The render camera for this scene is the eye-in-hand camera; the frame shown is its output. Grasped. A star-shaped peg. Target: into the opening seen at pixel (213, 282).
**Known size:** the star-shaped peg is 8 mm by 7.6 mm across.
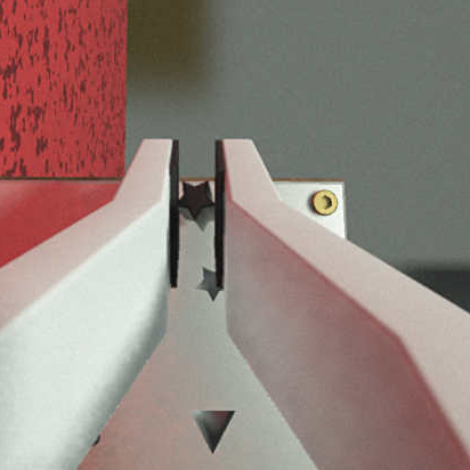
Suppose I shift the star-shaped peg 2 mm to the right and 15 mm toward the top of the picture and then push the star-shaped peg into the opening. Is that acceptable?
No. That move goes the wrong way. Swing the star-shaped peg's back end 2.1° to the right, pivoting on its leading end. Move the star-shaped peg 2 mm to the right and 15 mm toward the bottom of the picture. Then guide it straight in.

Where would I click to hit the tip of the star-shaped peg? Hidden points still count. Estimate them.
(203, 214)

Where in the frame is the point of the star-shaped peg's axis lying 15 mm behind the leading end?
(199, 207)

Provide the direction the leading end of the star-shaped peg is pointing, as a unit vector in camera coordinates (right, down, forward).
[0.03, 0.27, 0.96]

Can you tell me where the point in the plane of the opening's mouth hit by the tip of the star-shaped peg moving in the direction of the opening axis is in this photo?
(203, 217)

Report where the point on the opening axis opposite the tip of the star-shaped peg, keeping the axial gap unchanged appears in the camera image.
(213, 283)

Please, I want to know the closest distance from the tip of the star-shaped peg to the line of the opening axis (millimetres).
16
